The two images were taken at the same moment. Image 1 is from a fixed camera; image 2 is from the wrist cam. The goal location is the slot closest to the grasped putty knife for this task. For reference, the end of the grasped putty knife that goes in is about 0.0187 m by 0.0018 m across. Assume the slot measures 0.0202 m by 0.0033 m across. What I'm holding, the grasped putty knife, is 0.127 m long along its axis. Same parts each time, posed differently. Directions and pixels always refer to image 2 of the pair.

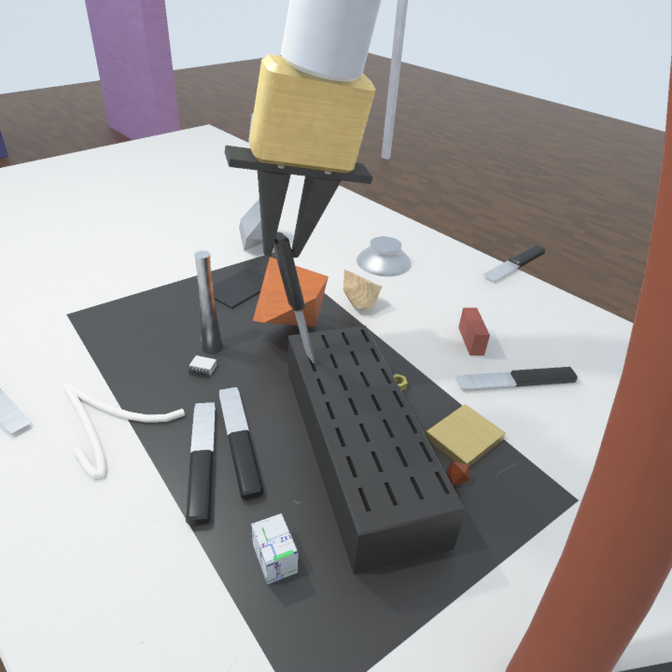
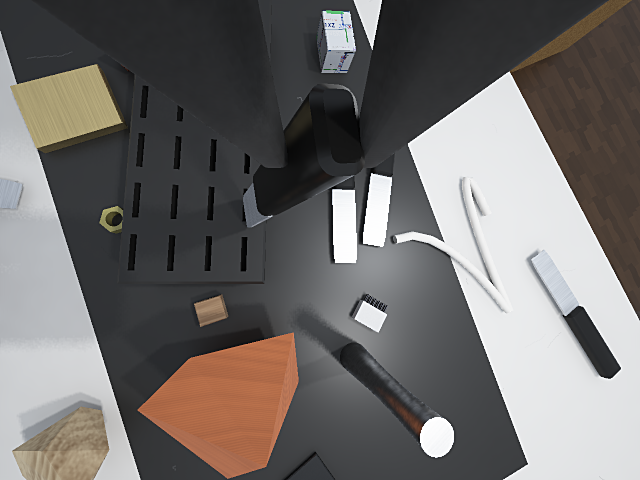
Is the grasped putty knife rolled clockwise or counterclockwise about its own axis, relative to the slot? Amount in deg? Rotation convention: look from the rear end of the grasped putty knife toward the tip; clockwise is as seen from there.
counterclockwise, 10.5°

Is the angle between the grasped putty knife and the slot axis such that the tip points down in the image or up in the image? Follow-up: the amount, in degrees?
up, 3.4°

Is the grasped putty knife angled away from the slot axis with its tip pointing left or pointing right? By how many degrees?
left, 12.1°

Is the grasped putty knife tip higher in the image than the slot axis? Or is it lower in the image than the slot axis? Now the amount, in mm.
lower, 5.3 mm

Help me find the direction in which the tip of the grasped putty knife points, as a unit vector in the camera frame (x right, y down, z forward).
[-0.38, 0.05, 0.92]

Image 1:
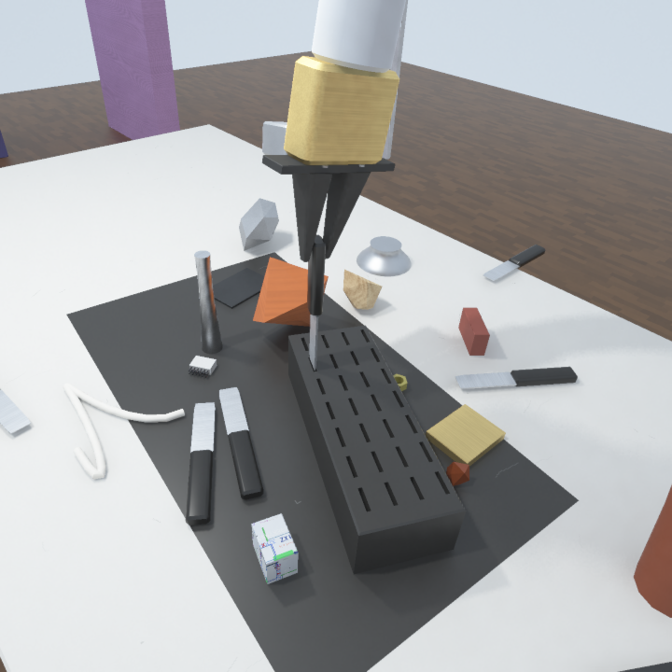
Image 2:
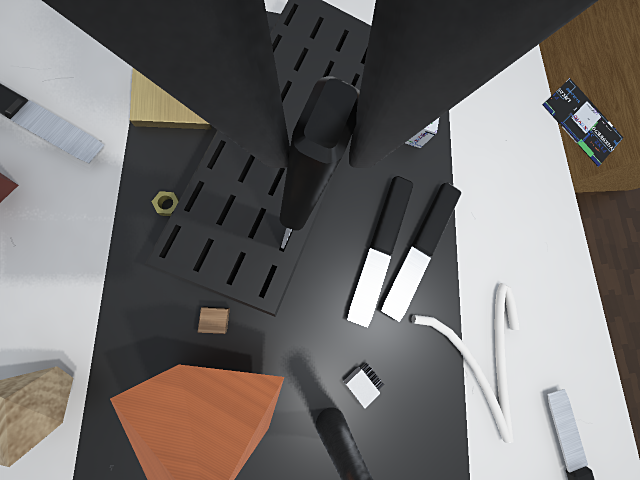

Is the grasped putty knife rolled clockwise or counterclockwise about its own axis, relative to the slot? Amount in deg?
0.0°

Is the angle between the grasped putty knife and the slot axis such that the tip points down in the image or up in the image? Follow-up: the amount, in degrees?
0.0°

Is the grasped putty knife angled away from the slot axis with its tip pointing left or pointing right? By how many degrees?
right, 0.1°

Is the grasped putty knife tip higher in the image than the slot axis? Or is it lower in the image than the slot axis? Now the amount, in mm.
higher, 0.2 mm

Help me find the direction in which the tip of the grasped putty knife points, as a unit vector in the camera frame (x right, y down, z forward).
[-0.17, 0.17, 0.97]

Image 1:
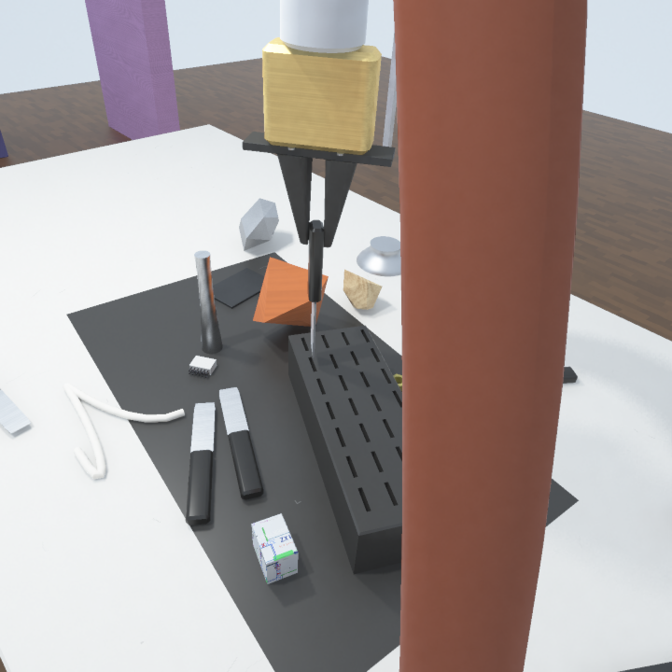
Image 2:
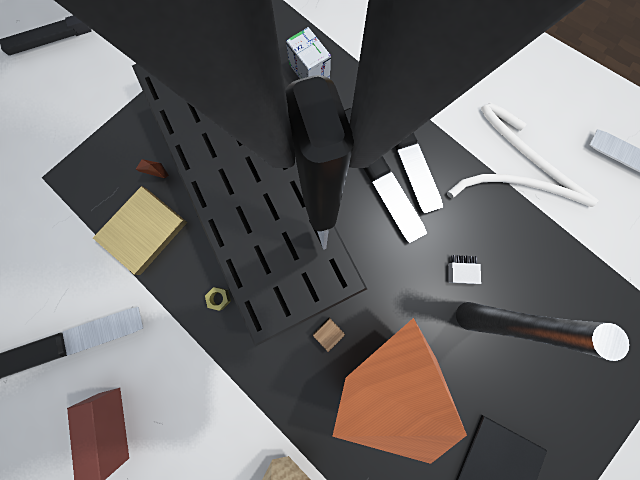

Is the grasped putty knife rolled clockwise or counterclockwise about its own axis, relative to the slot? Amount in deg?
clockwise, 9.0°

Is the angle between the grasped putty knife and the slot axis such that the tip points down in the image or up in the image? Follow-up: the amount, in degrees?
down, 0.4°

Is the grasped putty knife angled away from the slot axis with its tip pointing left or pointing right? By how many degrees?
right, 0.1°

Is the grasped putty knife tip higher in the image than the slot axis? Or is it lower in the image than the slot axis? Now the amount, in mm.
lower, 4.7 mm

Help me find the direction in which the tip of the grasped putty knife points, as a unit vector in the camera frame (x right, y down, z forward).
[0.00, 0.17, 0.98]

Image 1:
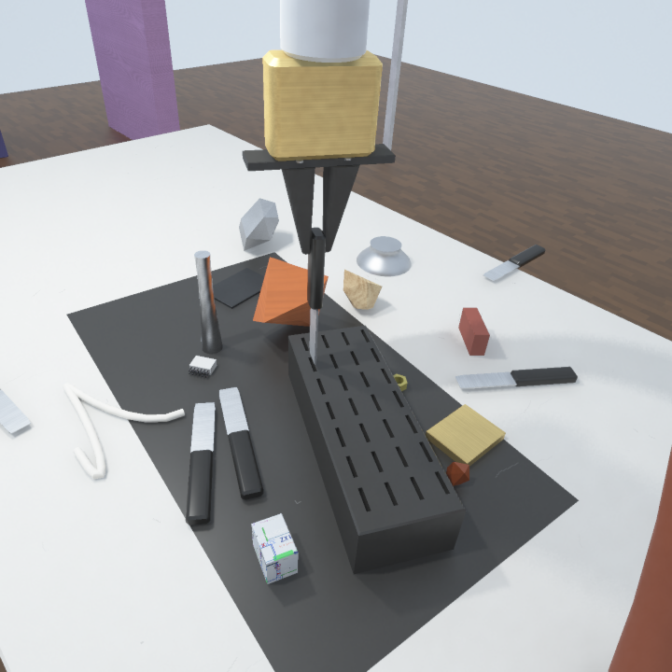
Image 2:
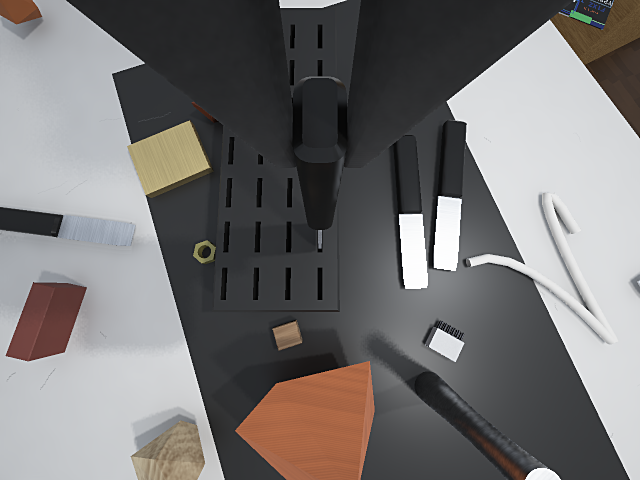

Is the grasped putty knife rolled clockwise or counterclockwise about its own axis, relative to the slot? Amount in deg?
0.0°

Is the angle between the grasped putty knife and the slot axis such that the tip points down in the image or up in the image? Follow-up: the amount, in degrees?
0.0°

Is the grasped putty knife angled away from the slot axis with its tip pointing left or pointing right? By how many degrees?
0.0°

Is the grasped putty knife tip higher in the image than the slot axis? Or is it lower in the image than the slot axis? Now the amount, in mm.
0.0 mm

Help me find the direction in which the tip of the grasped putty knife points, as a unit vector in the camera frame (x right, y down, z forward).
[0.00, 0.17, 0.99]

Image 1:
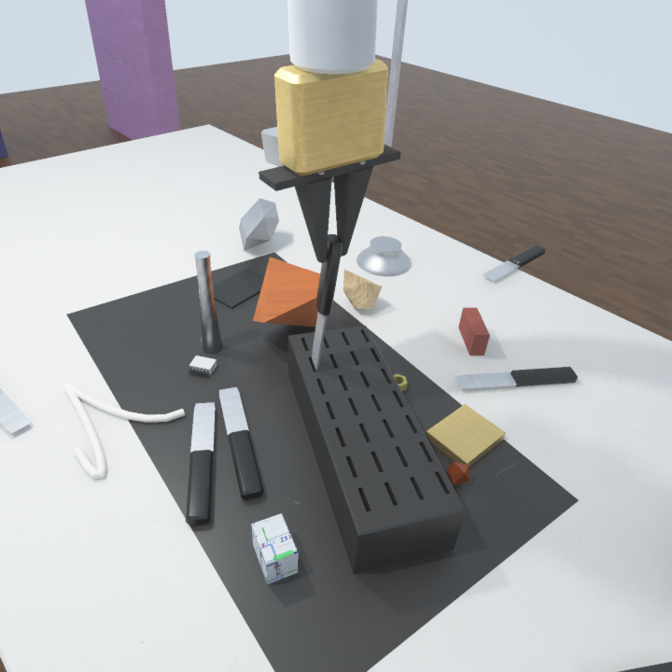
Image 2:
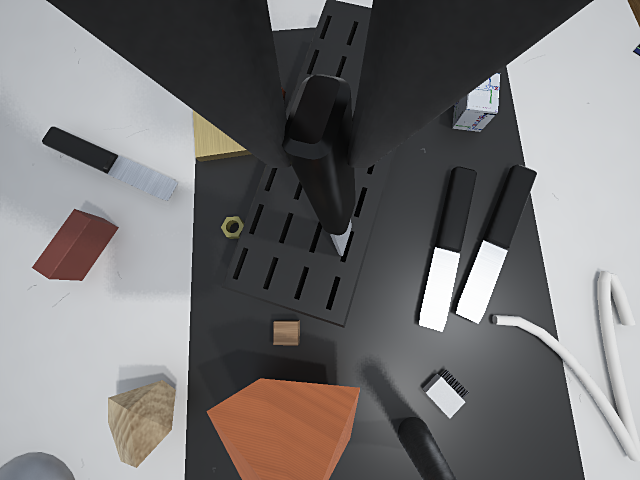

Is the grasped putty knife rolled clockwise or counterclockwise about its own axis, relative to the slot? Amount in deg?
clockwise, 0.7°

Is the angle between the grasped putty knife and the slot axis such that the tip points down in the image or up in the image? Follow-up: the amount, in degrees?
down, 1.8°

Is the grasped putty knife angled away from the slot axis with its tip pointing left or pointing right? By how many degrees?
right, 5.2°

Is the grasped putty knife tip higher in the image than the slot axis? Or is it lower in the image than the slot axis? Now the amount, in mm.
higher, 1.9 mm

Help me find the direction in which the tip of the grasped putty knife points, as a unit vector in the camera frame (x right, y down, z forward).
[0.13, 0.21, 0.97]
